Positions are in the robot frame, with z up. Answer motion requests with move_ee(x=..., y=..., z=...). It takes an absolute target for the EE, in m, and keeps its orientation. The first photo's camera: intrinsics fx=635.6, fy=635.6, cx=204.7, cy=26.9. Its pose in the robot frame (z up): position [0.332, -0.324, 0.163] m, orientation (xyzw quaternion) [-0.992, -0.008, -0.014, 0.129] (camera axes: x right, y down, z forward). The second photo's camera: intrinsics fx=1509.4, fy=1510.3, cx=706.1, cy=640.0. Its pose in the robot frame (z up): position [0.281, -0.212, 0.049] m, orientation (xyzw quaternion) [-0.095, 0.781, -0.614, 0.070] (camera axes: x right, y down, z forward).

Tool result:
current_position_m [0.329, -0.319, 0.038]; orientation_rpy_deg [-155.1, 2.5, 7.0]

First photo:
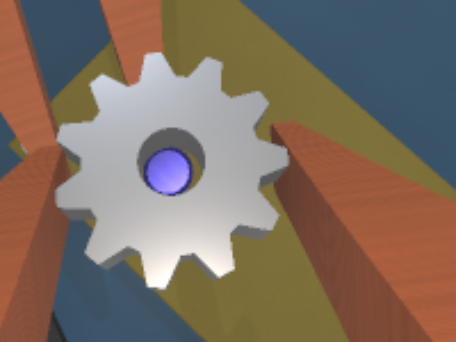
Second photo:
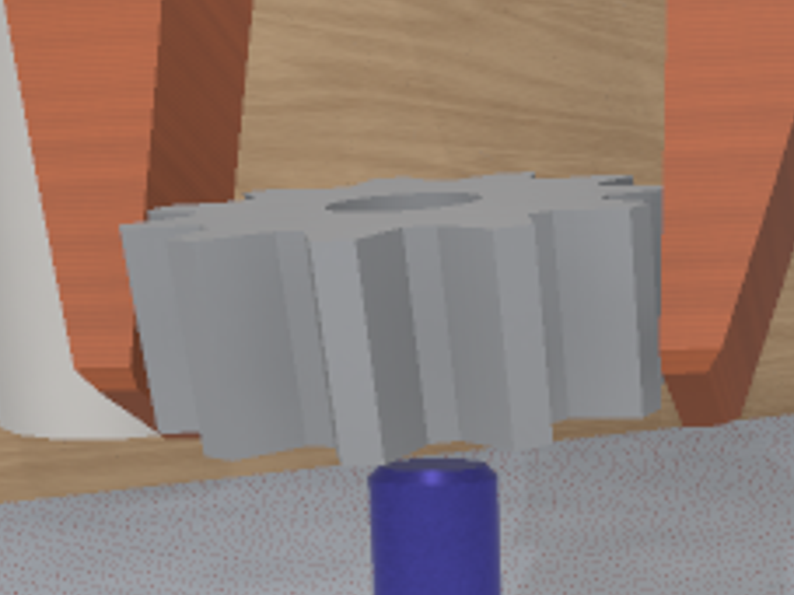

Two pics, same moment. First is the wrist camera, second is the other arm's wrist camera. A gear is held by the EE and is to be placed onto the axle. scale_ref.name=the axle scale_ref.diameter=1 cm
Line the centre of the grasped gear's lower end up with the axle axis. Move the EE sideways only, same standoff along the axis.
move_ee(x=0.328, y=-0.318, z=0.038)
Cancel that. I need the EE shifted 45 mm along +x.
move_ee(x=0.374, y=-0.319, z=0.038)
